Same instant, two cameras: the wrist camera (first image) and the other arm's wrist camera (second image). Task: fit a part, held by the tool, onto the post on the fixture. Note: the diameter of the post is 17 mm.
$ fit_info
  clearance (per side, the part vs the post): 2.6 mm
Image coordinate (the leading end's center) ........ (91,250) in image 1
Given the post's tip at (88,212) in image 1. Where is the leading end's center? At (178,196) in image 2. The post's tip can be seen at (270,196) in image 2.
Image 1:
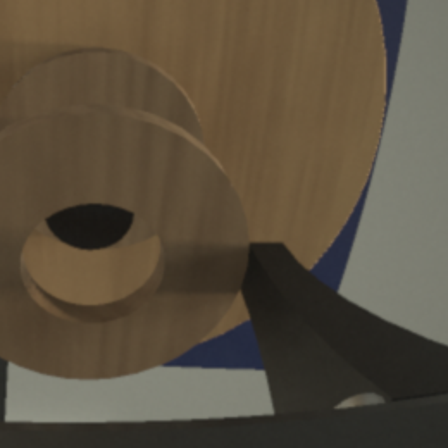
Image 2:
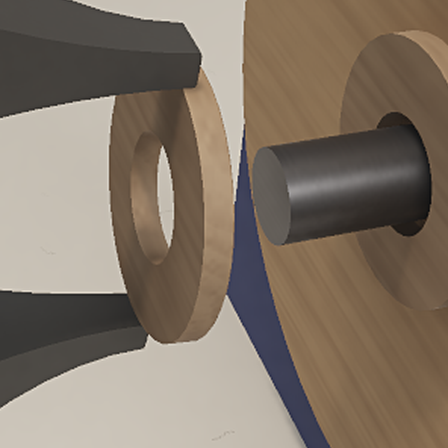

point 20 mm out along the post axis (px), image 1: (78,275)
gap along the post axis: 15.9 mm
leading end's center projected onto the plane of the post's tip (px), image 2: (267,181)
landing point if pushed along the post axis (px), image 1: (97,202)
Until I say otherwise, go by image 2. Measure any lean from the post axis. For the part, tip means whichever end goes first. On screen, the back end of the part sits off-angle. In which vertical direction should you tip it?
Down
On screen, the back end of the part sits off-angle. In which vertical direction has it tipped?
Up
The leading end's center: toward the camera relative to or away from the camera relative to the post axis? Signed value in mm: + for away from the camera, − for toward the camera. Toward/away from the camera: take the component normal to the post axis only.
0.5
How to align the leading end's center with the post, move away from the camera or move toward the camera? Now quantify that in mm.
0.5 mm toward
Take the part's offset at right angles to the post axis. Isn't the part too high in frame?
Yes
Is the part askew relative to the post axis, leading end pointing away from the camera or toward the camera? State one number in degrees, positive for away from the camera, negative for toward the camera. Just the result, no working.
3
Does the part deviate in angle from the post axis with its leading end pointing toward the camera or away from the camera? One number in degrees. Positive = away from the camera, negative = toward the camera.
3
